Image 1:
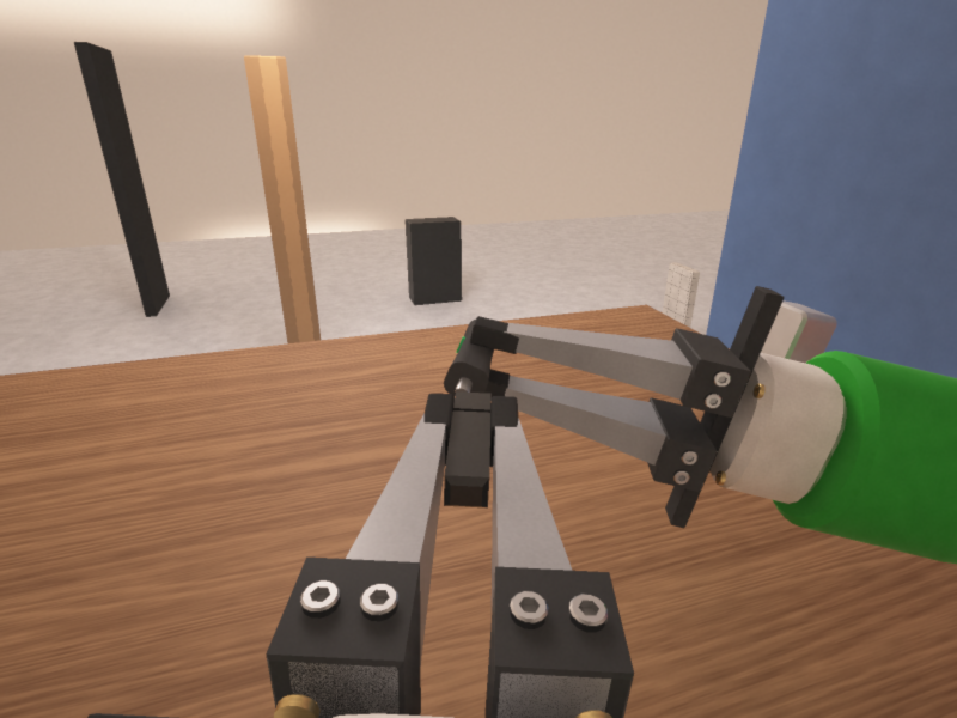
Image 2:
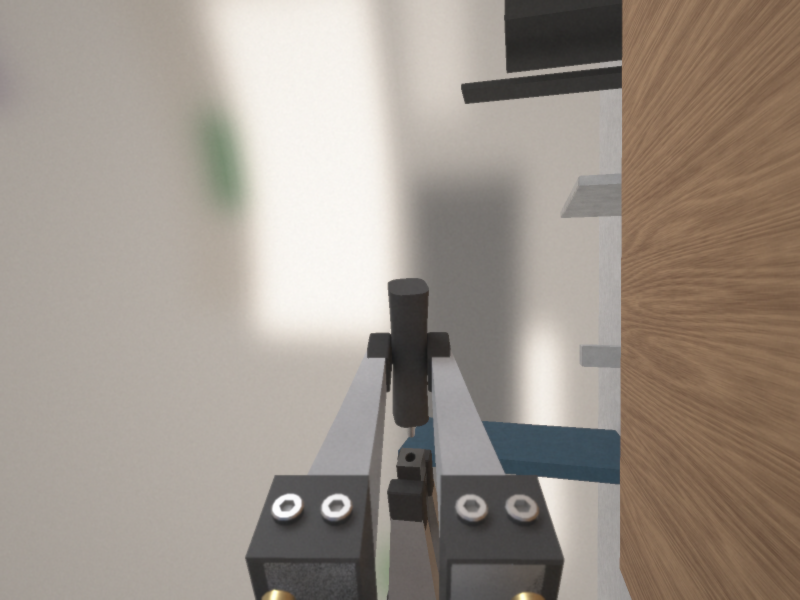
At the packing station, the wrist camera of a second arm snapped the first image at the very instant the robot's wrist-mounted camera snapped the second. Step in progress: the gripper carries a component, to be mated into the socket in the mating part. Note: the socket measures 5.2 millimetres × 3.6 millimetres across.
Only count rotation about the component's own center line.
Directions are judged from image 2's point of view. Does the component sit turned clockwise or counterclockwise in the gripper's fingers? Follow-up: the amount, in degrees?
counterclockwise, 11°

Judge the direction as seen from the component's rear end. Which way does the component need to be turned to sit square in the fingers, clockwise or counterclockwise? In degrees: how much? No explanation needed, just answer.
clockwise, 11°

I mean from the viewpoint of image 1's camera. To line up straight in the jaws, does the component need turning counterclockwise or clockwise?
counterclockwise

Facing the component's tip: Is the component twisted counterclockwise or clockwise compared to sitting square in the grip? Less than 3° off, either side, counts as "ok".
clockwise
